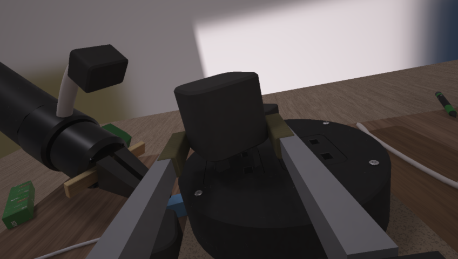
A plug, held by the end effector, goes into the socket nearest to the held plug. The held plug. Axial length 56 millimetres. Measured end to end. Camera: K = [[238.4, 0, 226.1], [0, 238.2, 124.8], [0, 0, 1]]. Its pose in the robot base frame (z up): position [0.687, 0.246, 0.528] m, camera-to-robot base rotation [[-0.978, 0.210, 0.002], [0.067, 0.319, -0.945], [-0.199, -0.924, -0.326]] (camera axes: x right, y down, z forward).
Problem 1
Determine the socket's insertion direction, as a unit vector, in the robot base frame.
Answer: [0.00, 0.00, -1.00]
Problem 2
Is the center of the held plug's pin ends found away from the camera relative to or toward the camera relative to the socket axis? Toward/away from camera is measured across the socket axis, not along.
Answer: Toward
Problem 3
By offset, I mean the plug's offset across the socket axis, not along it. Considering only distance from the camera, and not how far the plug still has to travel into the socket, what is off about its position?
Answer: It is too close to the camera
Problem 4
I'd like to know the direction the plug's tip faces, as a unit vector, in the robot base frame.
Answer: [-0.01, 0.00, -1.00]
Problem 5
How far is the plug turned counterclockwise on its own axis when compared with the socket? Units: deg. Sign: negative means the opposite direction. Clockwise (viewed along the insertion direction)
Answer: 28
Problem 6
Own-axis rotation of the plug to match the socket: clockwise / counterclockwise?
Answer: Clockwise
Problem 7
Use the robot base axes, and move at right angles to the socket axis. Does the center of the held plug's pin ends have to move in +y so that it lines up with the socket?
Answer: No
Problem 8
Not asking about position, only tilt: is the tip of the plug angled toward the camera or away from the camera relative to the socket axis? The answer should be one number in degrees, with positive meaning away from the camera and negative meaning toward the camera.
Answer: 0
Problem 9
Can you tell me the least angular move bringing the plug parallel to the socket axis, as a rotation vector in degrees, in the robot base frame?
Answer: [0, -1, 0]
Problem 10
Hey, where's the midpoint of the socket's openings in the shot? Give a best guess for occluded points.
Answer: (232, 163)
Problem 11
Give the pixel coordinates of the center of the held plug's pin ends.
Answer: (233, 165)
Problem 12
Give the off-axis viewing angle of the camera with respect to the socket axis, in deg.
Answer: 62°
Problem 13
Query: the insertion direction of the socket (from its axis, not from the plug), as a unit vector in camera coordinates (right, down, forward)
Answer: [0.20, 0.92, 0.33]
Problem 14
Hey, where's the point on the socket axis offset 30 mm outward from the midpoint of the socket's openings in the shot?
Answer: (223, 122)
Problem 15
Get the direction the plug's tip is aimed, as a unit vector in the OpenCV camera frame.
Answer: [0.21, 0.92, 0.33]
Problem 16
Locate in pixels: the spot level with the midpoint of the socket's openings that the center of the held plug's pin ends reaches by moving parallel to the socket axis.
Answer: (234, 167)
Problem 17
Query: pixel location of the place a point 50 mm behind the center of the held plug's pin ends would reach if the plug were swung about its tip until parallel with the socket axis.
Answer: (217, 89)
